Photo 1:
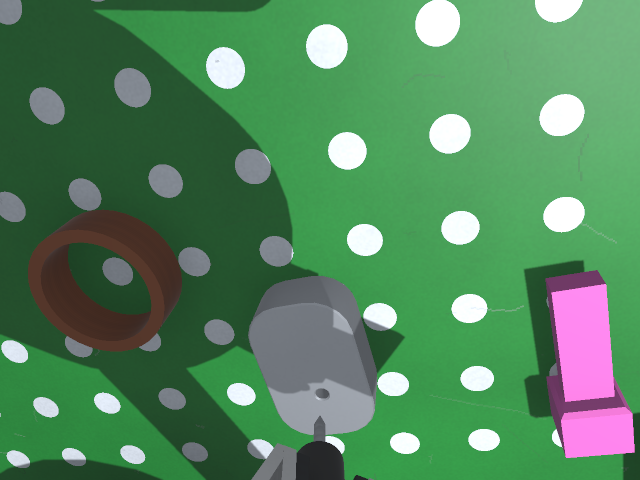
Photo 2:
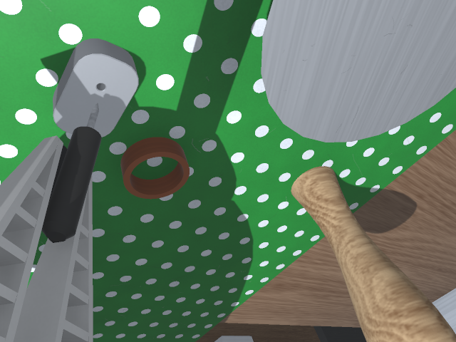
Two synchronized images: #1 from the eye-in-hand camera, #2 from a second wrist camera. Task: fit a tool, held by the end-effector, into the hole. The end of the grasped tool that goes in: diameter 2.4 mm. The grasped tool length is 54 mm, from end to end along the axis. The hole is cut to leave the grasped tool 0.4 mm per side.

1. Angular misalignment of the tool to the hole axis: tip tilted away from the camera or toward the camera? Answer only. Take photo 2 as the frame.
toward
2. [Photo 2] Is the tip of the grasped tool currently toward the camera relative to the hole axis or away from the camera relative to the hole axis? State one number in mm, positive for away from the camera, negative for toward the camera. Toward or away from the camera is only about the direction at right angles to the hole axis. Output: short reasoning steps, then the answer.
Photo 2: tip at [97, 103], hole at [101, 87]
Photo 1: tip at [319, 416], hole at [322, 394]
Let g be the gap along the axis, d the offset away from photo 2's camera, and s the offset to the right in photo 2
s ≈ -2.0 mm
In photo 2 it looks 5.4 mm out along the axis: 0.54 g + 0.84 d + 0.01 s = 5.4
In photo 1 it looks 4.5 mm out along the axis: 0.69 g - 0.43 d + 0.59 s = 4.5
Solving: g = 8.7 mm, d = 0.8 mm
Answer: 0.8
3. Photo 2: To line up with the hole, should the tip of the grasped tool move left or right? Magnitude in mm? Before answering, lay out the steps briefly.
Tip at [97, 103], hole at [101, 87]
Gap along the axis ≈ 8.8 mm
Pushed straight in, it lands at [95, 89]
Its miss has a component of 5.7 px left
Scale that way ≈ 2.83 px/mm
Offset = 5.7 / 2.83 = 2.0 mm
Answer: right, 2.0 mm
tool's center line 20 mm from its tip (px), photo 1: [318, 475]
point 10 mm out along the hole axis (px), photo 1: [315, 427]
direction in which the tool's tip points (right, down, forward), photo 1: [0.01, -0.21, 0.98]
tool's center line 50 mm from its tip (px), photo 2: [60, 223]
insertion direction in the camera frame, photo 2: [-0.30, -0.70, 0.65]
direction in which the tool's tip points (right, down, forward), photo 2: [-0.01, -0.77, 0.64]
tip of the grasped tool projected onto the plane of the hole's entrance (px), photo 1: [325, 388]
